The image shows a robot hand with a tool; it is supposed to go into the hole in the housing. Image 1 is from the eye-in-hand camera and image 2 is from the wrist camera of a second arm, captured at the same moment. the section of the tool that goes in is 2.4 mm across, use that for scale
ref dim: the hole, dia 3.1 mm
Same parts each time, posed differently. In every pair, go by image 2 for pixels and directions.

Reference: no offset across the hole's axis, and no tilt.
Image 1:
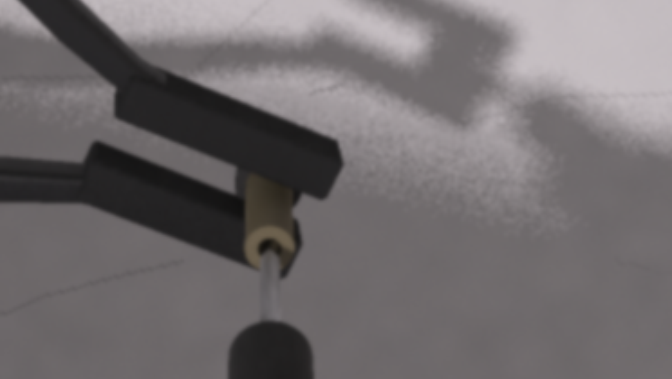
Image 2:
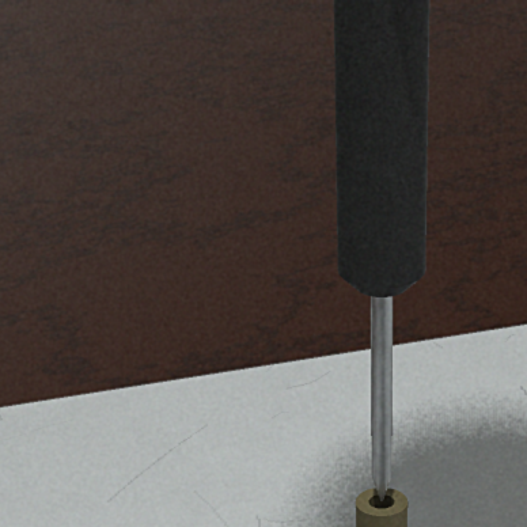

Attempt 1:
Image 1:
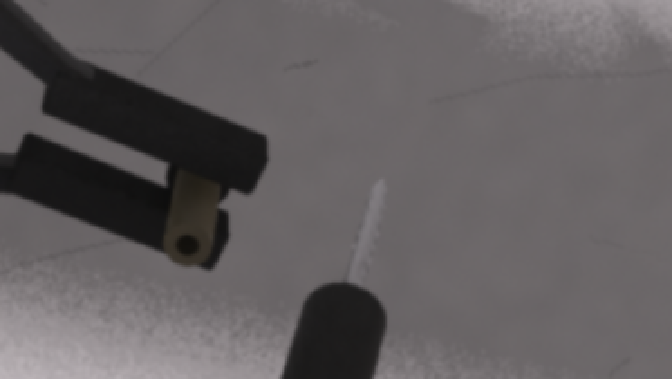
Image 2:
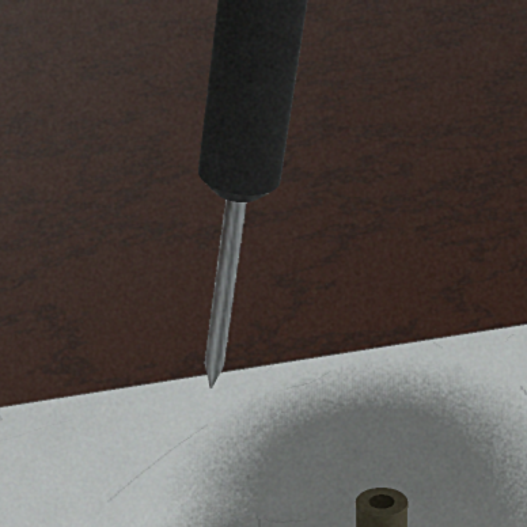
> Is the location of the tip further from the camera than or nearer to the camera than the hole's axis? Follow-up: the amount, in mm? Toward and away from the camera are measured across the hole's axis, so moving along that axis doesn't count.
18.6 mm further
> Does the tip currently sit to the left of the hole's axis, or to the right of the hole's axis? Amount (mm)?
20.3 mm left
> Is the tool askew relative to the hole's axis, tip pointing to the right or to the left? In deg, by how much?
9° left

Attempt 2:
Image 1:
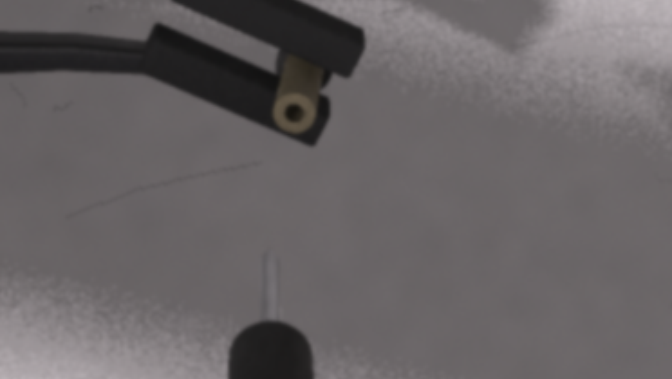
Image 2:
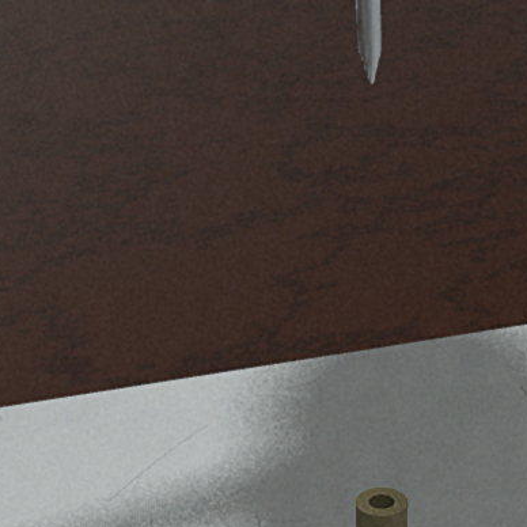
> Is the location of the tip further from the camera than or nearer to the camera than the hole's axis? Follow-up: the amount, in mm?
0.4 mm further
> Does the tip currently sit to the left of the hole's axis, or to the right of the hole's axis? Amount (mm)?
1.0 mm left
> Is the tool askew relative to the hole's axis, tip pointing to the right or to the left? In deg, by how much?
2° right

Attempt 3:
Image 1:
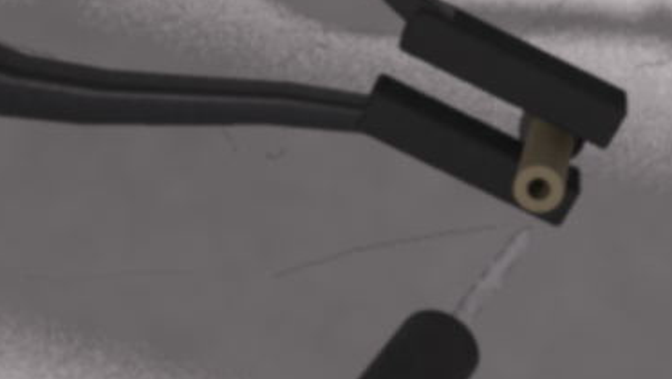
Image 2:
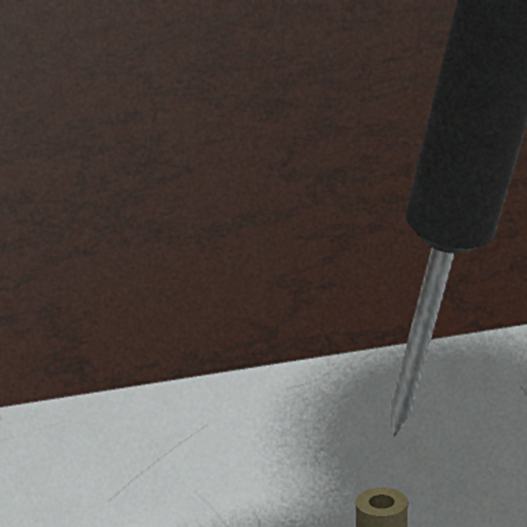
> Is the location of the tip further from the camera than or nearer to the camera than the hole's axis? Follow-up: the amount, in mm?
0.5 mm further
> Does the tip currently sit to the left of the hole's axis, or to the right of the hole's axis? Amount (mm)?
1.4 mm right
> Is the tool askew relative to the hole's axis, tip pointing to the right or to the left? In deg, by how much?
11° left

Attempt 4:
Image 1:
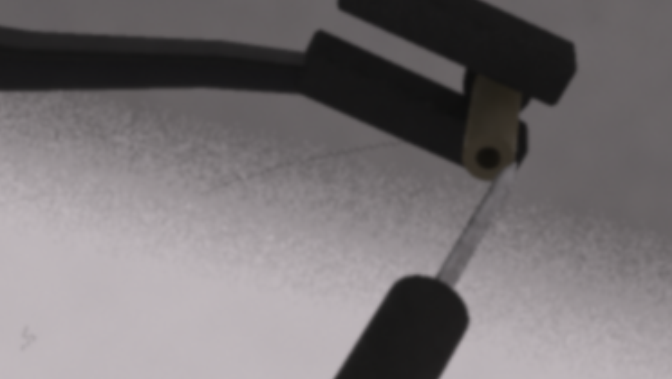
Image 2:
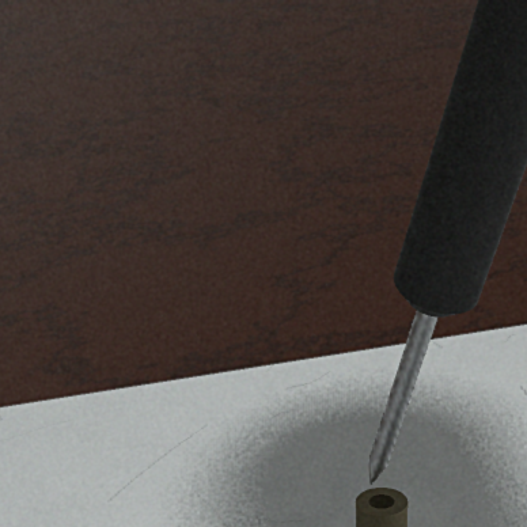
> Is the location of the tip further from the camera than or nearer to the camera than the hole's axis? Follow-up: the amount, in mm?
3.0 mm further
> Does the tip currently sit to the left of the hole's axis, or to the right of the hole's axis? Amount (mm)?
1.3 mm left
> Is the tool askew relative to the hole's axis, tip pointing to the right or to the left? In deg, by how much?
14° left
